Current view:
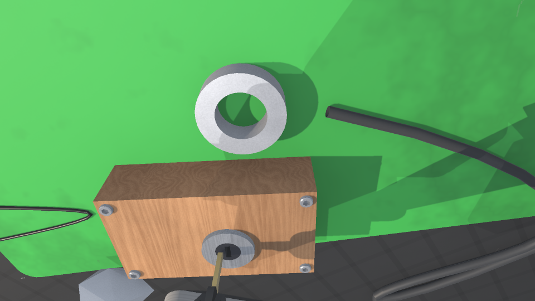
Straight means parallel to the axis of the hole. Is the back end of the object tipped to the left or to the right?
left
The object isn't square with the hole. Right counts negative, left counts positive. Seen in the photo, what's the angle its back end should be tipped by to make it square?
-2°
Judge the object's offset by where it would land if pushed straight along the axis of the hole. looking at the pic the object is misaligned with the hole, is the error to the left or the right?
to the left
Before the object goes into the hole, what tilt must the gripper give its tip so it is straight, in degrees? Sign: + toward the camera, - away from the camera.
+4°
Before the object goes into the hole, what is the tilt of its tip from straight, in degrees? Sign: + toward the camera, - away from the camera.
-4°
